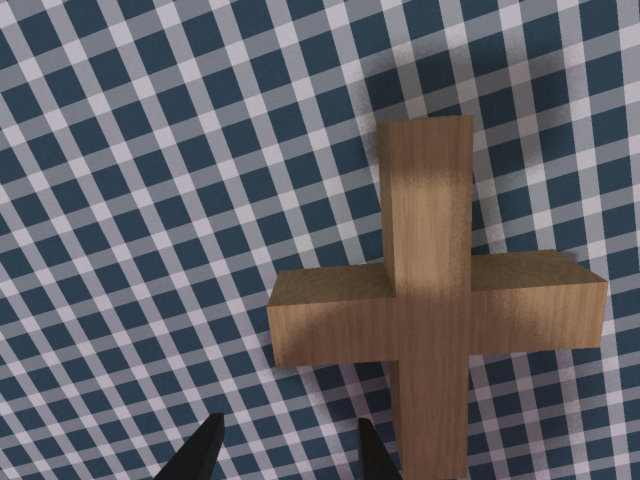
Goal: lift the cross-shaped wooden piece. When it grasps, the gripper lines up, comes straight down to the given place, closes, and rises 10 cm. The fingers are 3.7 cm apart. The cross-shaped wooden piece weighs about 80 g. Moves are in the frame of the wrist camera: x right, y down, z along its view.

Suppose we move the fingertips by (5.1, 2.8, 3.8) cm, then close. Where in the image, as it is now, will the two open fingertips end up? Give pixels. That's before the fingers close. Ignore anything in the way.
(383, 447) and (482, 451)

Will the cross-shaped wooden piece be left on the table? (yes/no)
no
